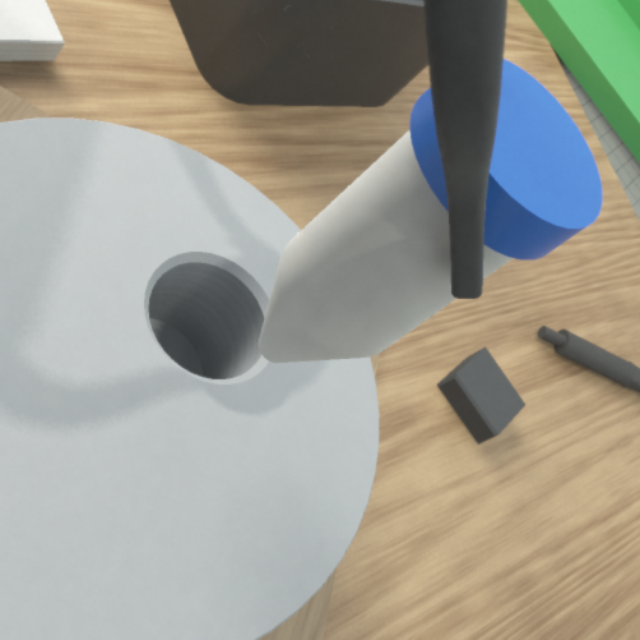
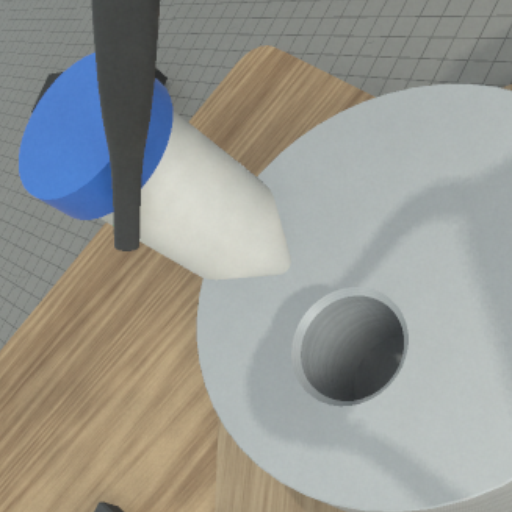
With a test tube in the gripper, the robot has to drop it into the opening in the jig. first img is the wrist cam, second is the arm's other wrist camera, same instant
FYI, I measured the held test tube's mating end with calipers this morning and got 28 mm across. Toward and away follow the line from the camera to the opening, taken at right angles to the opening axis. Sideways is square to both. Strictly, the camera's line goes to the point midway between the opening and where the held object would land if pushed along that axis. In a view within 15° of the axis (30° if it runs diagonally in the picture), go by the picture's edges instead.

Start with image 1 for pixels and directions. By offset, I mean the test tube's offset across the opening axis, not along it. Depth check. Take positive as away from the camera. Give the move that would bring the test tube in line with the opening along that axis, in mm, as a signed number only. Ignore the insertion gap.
+11.3
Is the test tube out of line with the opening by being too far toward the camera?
Yes
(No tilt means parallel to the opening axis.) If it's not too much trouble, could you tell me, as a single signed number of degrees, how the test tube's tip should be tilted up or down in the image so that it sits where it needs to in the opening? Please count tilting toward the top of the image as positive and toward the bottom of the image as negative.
+2°
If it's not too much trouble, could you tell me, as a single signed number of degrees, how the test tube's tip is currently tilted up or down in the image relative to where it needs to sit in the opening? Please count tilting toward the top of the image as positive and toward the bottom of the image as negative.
-2°
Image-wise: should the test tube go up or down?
Up
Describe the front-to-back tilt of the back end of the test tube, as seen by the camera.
Leaning away from the camera
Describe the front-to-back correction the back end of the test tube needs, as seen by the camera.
Leaning toward the camera
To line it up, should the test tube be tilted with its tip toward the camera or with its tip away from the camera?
Tilt it 3° with its tip away from the camera.
